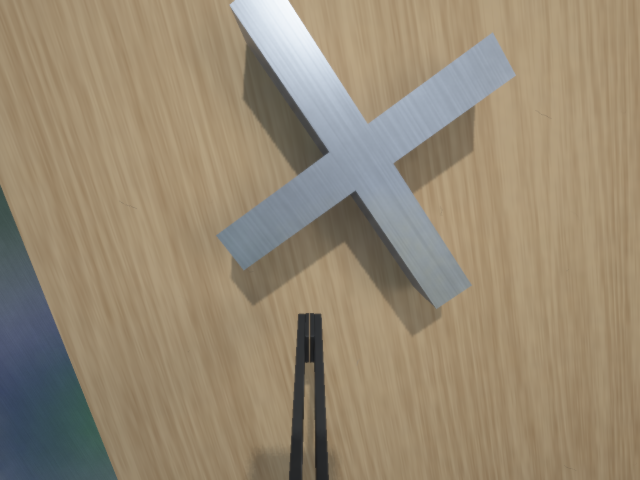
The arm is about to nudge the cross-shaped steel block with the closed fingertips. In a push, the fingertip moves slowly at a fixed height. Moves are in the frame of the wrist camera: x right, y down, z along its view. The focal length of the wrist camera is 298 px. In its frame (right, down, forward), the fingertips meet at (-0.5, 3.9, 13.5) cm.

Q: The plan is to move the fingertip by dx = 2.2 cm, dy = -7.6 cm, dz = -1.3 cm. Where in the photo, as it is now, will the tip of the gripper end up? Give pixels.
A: (362, 150)

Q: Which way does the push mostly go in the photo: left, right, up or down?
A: up

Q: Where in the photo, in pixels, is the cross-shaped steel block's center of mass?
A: (356, 161)

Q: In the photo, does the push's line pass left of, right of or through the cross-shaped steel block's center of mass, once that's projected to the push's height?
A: Through it

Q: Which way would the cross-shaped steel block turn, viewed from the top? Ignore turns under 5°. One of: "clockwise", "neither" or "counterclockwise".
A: neither
